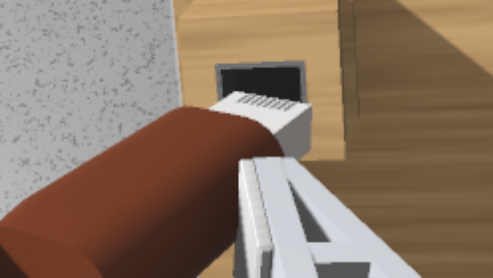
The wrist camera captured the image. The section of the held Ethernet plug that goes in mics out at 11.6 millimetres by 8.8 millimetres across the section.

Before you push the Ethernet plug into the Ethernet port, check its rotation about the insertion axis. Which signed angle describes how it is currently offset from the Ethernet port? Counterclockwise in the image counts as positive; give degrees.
-5°
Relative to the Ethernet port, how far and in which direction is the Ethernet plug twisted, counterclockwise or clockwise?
It's twisted 5° clockwise.
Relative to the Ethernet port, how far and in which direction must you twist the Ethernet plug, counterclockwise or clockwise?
Twist it 5° counterclockwise.
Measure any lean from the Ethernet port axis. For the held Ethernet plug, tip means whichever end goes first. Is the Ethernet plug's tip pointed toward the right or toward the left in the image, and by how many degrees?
Toward the right, 19°
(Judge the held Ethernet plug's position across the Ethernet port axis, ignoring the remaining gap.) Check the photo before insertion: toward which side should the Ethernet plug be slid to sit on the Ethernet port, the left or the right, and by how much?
The left, 2.9 mm
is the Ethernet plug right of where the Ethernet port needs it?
yes
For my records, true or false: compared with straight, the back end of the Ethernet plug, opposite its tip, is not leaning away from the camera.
False
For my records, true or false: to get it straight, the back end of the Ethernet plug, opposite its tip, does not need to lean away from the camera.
True
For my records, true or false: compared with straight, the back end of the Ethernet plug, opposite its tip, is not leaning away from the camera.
False
